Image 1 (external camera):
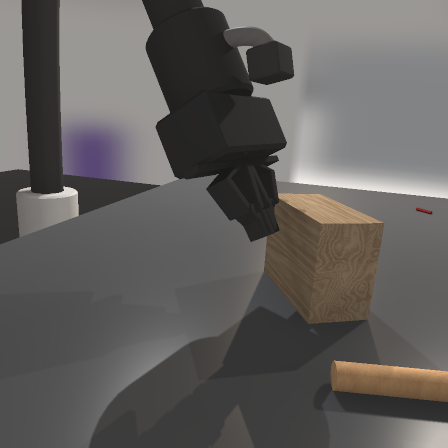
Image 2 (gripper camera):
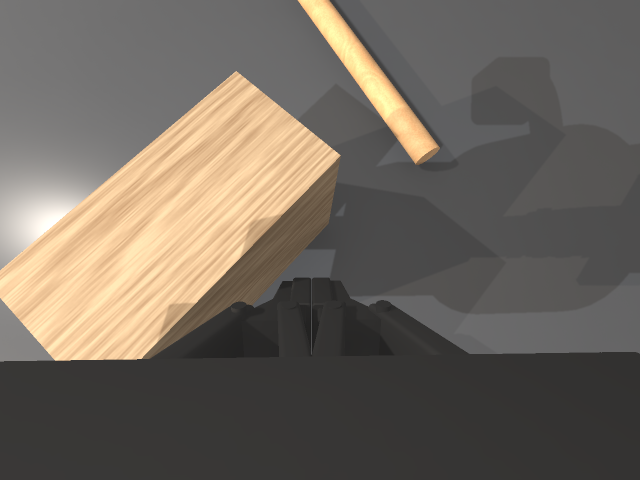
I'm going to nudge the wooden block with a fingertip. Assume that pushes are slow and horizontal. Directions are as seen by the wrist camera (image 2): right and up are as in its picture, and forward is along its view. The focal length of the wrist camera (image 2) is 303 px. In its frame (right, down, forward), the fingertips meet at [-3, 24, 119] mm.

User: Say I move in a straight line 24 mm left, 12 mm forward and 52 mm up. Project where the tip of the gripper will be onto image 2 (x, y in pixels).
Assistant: [256, 174]

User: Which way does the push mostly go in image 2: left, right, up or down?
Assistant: up

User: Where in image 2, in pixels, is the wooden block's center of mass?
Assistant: [214, 243]

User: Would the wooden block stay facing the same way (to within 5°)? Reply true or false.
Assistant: false
